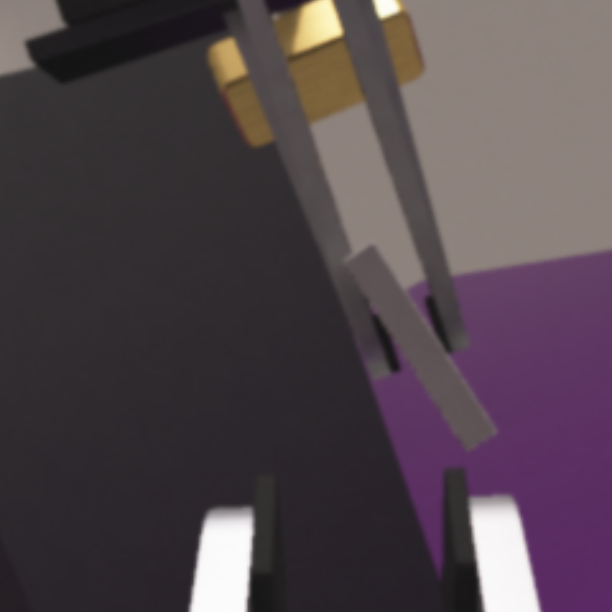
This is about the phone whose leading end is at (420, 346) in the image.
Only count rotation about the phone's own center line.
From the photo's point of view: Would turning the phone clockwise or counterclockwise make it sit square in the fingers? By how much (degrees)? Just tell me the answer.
14° clockwise
